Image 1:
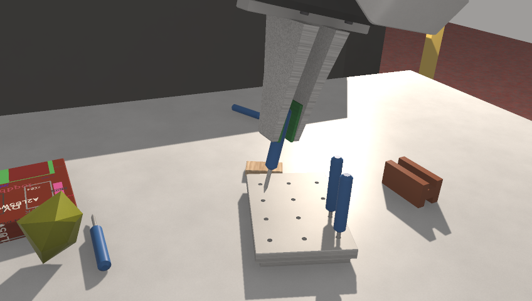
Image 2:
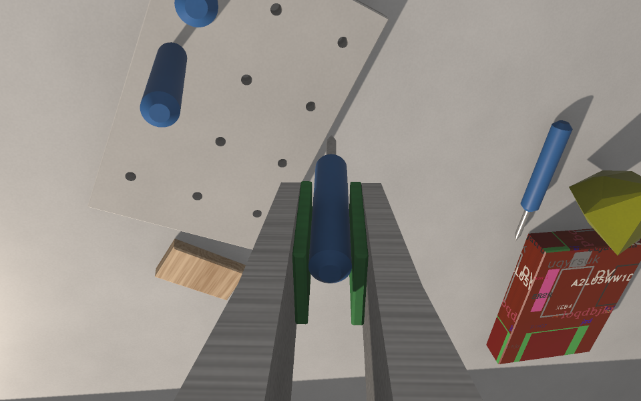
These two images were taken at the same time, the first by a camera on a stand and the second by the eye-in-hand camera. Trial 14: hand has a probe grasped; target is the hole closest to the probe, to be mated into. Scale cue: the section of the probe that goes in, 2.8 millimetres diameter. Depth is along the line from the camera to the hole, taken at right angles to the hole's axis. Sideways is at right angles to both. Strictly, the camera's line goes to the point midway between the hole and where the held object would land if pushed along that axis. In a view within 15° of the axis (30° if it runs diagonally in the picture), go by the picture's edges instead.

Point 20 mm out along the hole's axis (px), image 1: (267, 195)
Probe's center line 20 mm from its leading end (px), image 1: (270, 166)
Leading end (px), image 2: (331, 135)
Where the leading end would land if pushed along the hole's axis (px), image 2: (316, 107)
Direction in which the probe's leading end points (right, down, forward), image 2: [0.02, -0.53, 0.85]
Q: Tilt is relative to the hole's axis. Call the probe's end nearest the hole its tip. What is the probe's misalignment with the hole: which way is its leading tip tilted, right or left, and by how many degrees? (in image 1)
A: Left, 11 degrees
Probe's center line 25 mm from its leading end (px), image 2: (331, 176)
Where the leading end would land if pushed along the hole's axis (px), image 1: (263, 219)
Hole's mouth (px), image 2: (310, 106)
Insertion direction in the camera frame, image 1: [-0.03, 0.89, 0.46]
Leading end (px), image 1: (264, 192)
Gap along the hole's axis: 22.8 mm
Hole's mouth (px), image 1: (266, 219)
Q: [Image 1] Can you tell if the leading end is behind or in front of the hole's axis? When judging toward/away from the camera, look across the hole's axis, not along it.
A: In front
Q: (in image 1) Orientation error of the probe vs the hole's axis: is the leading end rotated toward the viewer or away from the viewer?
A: Toward
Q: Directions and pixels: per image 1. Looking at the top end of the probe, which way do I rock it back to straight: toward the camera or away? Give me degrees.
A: Toward the camera, 6°
